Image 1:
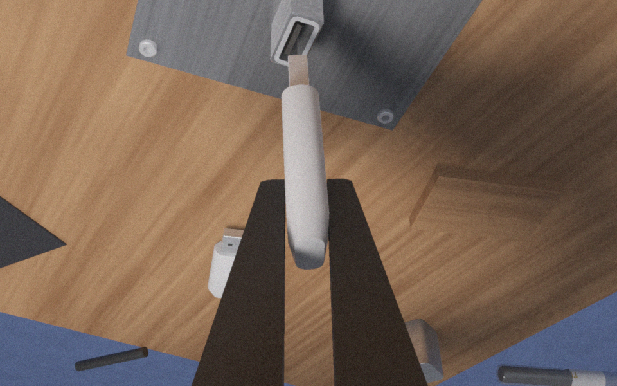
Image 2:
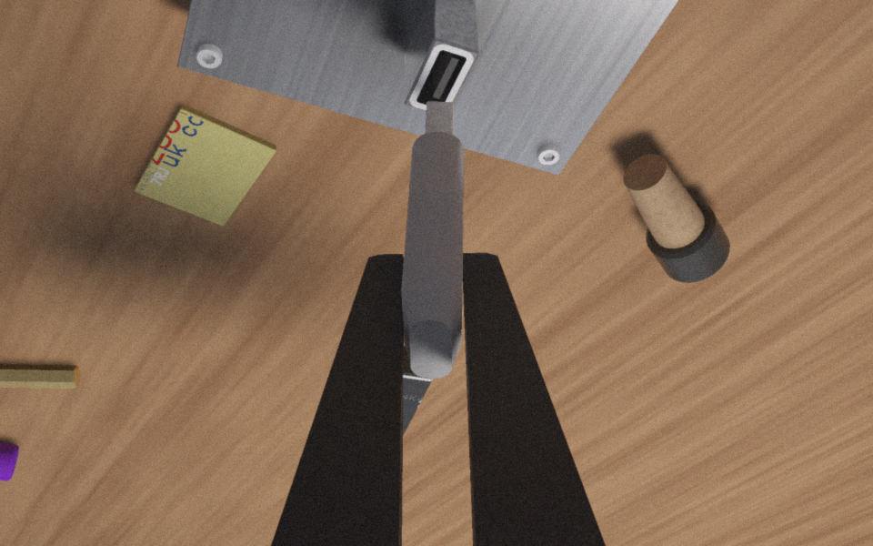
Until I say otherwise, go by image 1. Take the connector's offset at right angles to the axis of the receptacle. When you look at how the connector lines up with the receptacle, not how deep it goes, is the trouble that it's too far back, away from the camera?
No
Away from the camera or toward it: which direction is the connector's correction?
Away from the camera.
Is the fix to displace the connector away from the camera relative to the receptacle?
Yes
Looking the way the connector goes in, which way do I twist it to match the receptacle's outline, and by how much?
Clockwise, 22°
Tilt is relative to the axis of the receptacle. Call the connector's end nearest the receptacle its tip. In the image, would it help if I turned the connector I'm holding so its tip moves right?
Yes
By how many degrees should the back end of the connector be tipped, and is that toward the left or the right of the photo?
2°, toward the left.
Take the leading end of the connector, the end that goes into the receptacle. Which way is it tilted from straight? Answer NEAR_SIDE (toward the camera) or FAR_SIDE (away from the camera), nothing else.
NEAR_SIDE
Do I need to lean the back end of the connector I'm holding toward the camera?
Yes.
